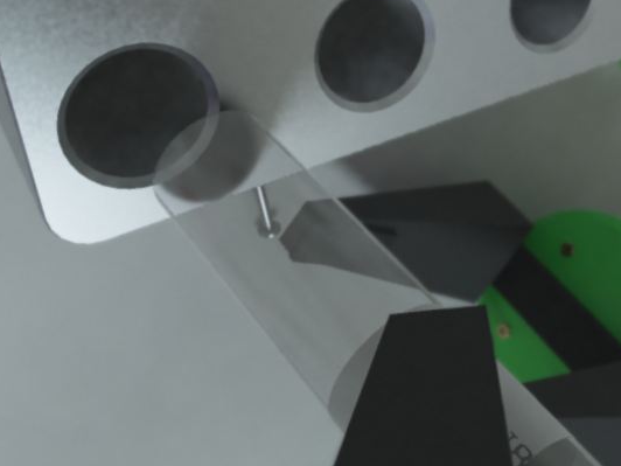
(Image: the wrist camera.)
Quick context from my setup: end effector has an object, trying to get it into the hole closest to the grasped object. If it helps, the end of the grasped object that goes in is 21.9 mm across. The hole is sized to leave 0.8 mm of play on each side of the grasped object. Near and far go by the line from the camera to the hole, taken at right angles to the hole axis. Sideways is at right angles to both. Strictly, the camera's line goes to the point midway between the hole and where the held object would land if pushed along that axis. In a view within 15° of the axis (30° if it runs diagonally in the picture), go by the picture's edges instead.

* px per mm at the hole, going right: 6.3
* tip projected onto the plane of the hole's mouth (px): [204, 153]

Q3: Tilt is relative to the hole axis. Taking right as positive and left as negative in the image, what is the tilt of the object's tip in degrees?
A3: -1.6°

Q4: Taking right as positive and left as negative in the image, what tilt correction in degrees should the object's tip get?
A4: 1.6°

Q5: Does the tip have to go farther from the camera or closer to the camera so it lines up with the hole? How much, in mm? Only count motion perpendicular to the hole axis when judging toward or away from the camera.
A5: closer, 13.0 mm

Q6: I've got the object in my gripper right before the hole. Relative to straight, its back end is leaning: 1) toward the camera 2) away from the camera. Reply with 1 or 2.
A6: 2

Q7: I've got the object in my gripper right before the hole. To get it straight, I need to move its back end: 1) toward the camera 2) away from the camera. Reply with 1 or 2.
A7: 1
